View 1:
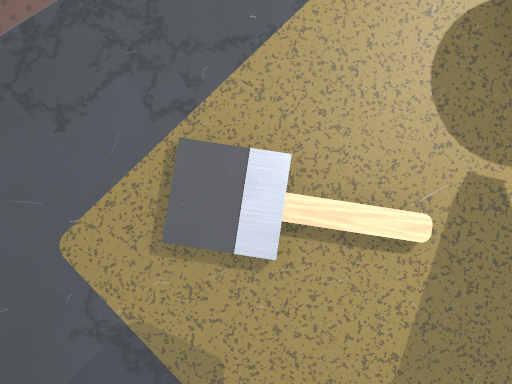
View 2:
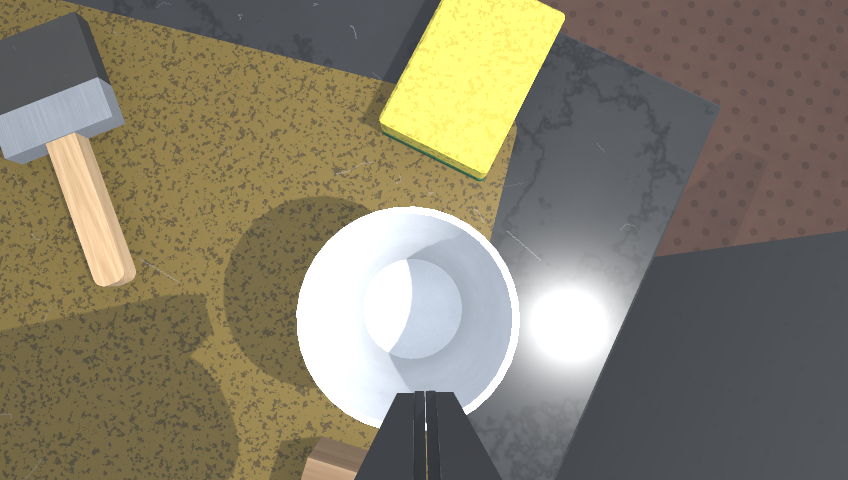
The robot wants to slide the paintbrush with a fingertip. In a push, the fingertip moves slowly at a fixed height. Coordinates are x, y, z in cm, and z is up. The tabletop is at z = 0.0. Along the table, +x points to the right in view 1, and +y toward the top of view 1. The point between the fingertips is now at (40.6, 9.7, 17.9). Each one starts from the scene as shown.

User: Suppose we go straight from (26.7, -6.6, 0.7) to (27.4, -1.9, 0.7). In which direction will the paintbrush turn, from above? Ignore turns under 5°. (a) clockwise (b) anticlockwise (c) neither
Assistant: b

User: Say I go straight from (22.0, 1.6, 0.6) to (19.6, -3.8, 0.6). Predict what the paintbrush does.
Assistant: It slides, and turns clockwise by about 25° (seen from above).

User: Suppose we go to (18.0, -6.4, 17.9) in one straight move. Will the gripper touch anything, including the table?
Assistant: No
